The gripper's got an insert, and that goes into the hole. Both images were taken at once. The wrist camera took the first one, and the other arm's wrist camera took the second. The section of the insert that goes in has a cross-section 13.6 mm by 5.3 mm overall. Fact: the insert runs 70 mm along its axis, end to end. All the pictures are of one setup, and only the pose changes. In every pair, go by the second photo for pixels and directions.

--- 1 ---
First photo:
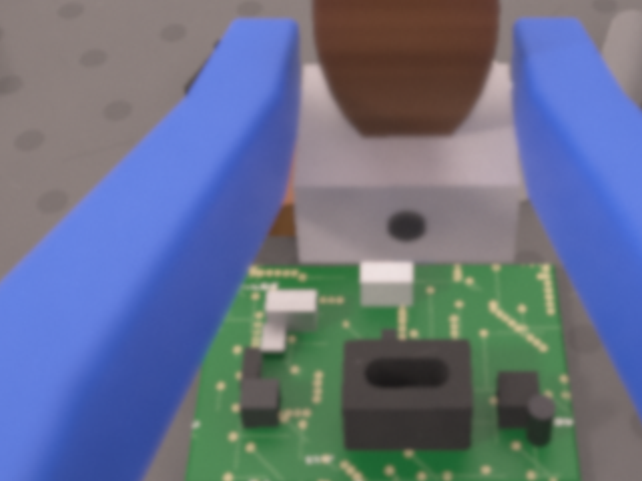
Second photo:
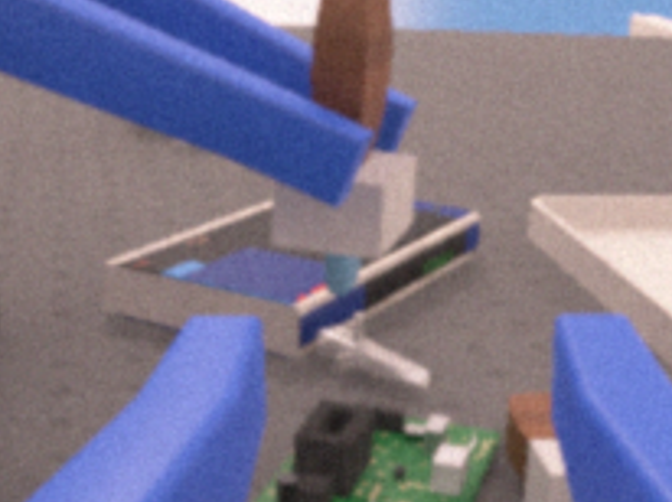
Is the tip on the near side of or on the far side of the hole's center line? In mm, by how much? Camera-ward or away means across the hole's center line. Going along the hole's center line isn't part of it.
0.0 mm
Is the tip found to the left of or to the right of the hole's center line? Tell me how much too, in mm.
0.0 mm
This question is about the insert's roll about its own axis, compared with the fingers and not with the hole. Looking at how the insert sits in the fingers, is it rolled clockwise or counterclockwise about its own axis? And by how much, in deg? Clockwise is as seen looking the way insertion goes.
0°
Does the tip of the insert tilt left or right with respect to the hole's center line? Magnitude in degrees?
0°
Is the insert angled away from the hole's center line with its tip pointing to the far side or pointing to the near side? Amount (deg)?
0°

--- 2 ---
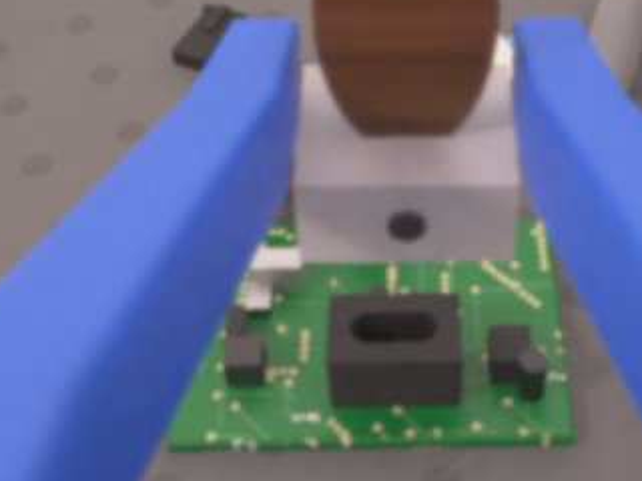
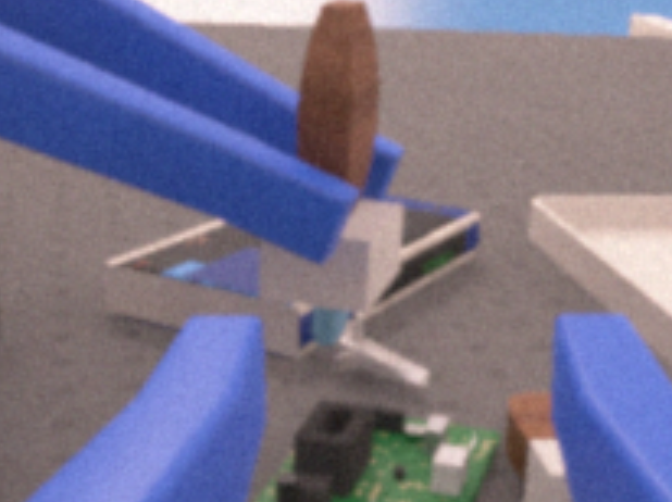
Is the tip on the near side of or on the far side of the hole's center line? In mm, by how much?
near side, 2.0 mm
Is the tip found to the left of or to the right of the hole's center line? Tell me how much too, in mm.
left, 2.1 mm
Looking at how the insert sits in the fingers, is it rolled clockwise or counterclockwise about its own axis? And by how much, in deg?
0°
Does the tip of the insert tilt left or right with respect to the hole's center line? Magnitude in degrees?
0°
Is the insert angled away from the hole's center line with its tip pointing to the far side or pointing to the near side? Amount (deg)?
far side, 1°
